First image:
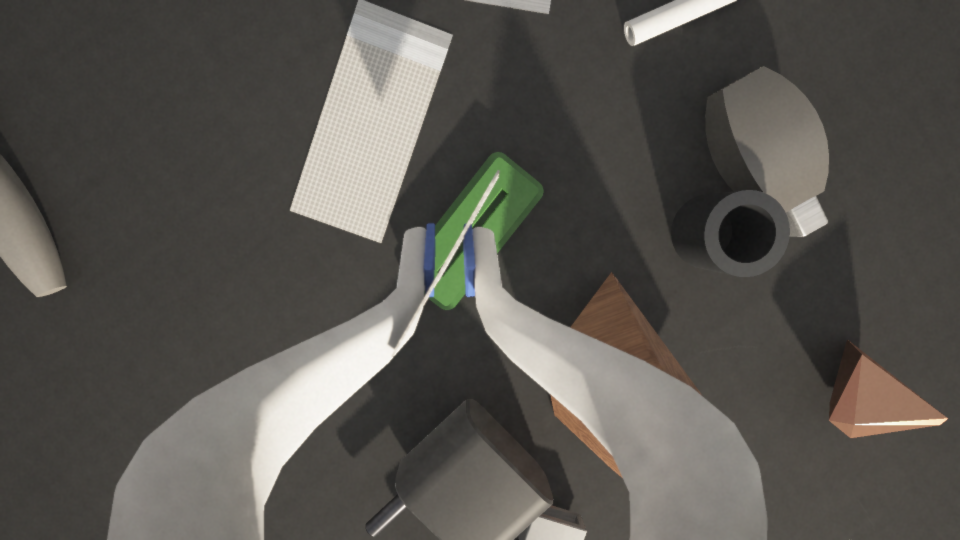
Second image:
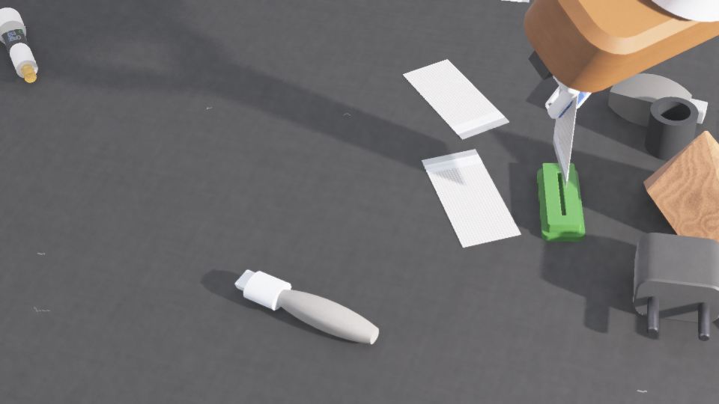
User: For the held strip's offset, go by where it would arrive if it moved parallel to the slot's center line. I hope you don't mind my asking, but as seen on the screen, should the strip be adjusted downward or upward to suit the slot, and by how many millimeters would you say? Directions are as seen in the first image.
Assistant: Downward, 1.9 mm

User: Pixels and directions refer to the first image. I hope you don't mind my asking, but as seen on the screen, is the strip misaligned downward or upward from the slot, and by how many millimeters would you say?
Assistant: Upward, 1.9 mm

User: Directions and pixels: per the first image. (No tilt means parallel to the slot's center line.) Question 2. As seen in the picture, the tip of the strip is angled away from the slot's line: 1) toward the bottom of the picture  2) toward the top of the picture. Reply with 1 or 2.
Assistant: 2

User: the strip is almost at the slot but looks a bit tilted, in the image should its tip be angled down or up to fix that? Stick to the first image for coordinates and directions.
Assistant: its tip should be angled down.

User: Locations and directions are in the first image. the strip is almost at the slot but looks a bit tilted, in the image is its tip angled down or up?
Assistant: its tip is angled up.

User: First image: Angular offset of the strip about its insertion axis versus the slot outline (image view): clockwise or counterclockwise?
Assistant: counterclockwise

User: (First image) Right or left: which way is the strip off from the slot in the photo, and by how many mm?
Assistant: Left, 1.0 mm

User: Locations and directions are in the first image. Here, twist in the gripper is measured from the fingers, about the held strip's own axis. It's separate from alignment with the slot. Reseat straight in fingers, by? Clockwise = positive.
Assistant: -30°

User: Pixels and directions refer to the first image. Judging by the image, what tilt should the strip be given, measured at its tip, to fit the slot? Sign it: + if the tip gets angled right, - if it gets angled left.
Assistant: -3°
